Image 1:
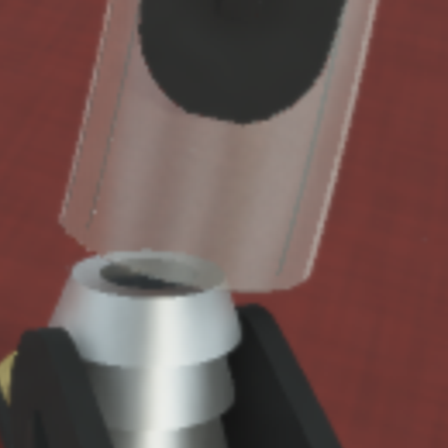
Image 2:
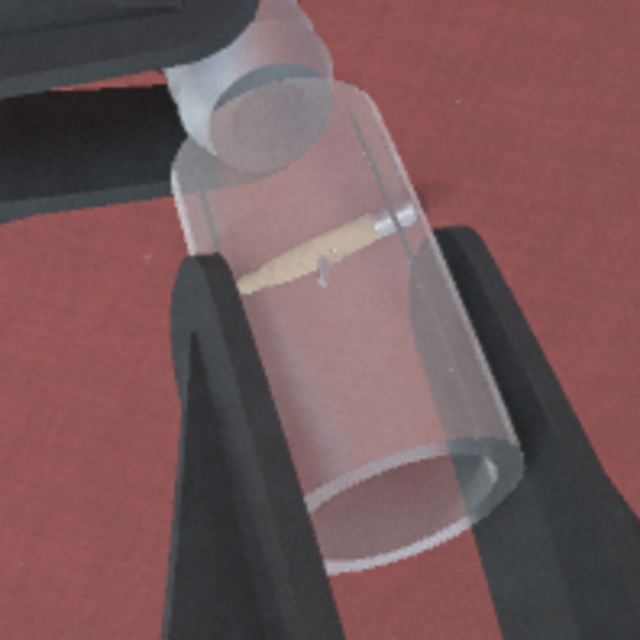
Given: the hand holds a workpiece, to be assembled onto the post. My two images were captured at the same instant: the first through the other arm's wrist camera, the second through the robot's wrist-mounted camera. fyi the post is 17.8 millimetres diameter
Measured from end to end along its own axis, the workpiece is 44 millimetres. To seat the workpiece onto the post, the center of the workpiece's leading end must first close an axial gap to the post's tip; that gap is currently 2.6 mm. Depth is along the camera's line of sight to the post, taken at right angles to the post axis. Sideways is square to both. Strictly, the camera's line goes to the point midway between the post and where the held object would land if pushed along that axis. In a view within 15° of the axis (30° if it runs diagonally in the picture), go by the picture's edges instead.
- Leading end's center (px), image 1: (185, 245)
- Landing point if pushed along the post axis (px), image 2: (270, 141)
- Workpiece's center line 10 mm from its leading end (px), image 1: (212, 137)
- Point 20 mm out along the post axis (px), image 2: (327, 234)
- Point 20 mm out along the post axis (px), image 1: (158, 52)
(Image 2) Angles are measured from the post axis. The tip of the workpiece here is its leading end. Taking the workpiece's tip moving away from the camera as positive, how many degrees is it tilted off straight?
-10°
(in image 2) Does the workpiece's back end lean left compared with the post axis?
Yes
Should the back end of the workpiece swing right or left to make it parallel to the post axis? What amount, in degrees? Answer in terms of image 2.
Right, 4 deg
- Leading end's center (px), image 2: (277, 155)
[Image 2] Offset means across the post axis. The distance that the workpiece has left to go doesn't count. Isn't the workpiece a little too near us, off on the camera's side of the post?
No
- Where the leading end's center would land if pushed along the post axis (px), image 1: (183, 273)
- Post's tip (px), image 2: (271, 118)
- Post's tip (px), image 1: (148, 273)
